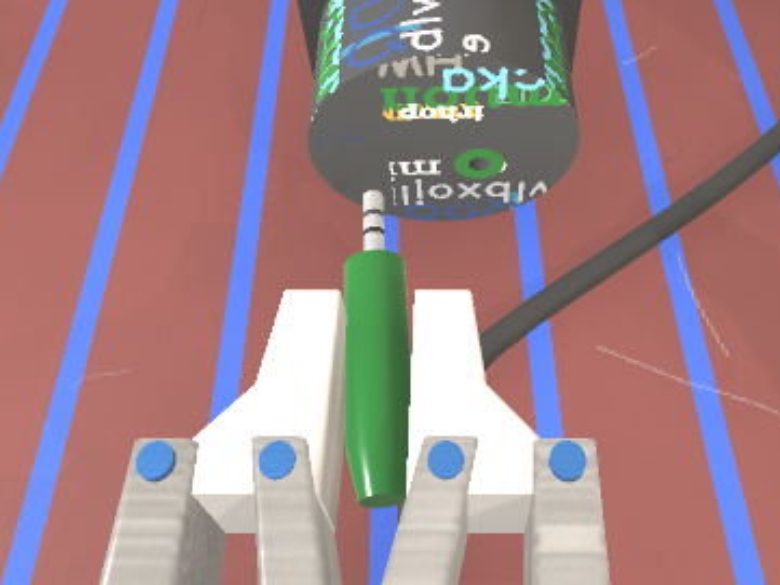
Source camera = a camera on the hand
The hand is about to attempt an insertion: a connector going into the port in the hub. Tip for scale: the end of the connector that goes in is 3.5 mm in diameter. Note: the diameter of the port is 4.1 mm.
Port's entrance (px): (479, 163)
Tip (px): (372, 193)
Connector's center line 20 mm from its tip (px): (376, 298)
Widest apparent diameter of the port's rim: 22 px
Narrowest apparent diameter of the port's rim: 13 px
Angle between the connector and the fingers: 6°
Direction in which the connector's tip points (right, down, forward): [-0.10, -0.76, 0.65]
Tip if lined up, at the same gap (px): (482, 207)
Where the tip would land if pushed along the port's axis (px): (374, 149)
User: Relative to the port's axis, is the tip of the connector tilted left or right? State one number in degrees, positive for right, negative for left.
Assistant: -4
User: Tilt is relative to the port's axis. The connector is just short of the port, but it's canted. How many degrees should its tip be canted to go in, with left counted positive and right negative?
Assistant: -4°
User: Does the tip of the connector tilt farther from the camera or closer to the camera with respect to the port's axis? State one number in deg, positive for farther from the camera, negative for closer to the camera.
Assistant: 0
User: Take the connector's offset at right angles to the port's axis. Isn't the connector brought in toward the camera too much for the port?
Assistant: Yes
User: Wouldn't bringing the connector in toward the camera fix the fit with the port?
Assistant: No
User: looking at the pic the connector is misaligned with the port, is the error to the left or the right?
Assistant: to the left
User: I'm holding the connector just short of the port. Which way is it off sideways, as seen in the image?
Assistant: Left.
